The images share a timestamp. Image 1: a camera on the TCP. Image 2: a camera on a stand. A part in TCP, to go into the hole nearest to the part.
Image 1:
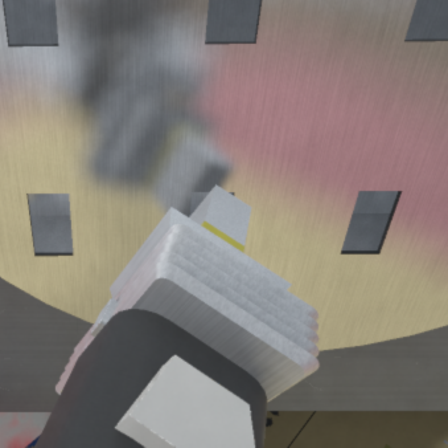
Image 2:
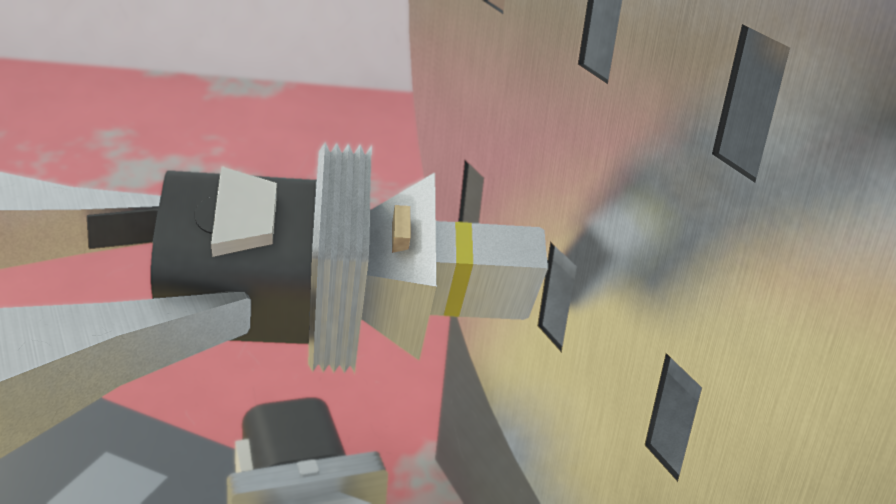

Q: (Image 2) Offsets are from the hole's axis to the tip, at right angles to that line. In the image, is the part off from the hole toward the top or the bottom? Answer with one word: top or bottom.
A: top
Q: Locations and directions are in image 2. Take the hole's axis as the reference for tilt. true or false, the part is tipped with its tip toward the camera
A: true
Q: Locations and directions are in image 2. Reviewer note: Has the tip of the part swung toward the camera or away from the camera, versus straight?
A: The tip has swung 16° toward the camera.
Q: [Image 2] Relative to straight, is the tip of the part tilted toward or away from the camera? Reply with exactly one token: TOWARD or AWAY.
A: TOWARD
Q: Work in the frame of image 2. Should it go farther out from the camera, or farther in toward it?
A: Farther out from the camera, 3.0 mm.
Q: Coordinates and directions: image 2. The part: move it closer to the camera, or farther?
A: Farther
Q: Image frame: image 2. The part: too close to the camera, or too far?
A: Too close
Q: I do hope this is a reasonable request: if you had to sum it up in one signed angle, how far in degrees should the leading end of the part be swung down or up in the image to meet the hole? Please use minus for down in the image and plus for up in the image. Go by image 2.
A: +13°
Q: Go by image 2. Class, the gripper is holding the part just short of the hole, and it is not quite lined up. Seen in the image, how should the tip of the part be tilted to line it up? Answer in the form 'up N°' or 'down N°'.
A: up 13°
